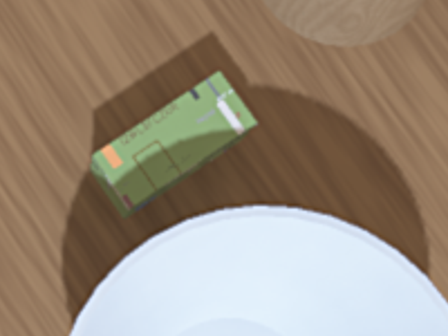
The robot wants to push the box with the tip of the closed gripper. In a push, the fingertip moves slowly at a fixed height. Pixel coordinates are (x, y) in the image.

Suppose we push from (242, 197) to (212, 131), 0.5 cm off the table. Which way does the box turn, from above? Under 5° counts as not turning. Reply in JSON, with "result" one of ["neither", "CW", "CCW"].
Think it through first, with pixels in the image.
In the image, it goes mostly up.
The center of mass is at (170, 147). Projected to the push's height, it's at (167, 152).
The push's line passes right of the center of mass.
Pushing up, right of the center of mass, turns it counterclockwise.
Answer: {"result": "CCW"}
